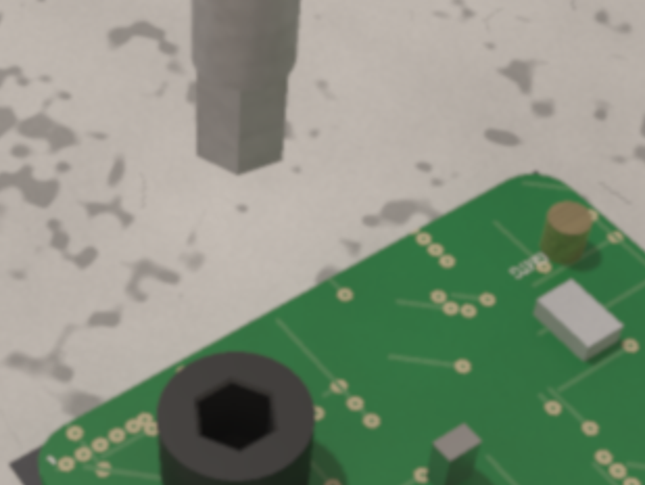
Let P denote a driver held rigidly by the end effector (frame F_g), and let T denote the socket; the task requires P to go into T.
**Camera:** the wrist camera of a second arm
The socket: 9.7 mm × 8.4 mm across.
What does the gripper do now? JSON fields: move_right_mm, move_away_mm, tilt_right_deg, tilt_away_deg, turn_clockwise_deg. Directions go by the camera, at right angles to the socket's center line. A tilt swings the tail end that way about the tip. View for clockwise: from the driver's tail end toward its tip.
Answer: {"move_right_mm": -0.2, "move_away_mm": 0.2, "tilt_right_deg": -1, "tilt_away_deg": -1, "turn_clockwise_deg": -10}

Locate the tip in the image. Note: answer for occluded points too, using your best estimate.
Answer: (240, 145)

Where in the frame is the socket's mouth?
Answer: (235, 413)

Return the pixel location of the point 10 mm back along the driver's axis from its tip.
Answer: (243, 55)

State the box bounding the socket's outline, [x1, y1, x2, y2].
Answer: [197, 381, 274, 447]

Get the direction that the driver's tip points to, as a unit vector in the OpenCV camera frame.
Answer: [0.00, 0.57, 0.82]

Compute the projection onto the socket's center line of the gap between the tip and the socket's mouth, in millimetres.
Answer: 41.5

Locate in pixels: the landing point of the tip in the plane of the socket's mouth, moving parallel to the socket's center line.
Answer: (237, 415)
